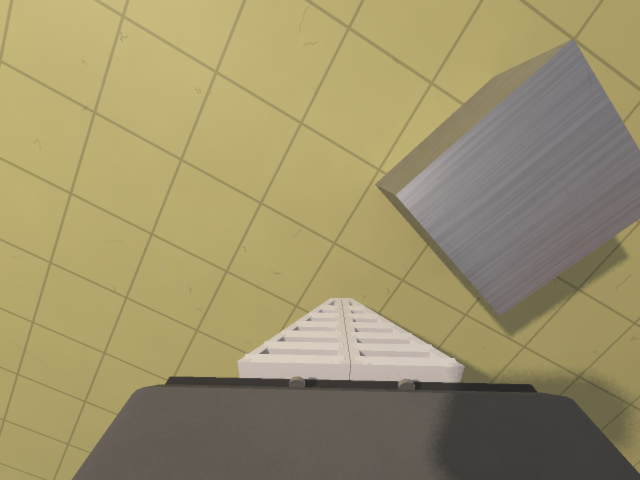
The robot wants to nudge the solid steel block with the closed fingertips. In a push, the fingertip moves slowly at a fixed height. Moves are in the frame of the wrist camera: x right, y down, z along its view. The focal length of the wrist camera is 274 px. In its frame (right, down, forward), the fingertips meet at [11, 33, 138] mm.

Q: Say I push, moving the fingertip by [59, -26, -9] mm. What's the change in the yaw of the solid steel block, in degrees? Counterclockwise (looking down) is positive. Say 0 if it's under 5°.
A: 31
